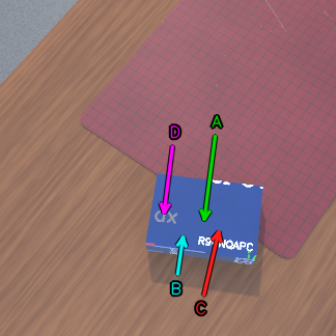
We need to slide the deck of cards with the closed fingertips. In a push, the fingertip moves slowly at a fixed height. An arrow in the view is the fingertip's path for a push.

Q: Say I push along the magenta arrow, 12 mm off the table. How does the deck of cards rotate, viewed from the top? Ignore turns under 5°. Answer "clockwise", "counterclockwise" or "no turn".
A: counterclockwise
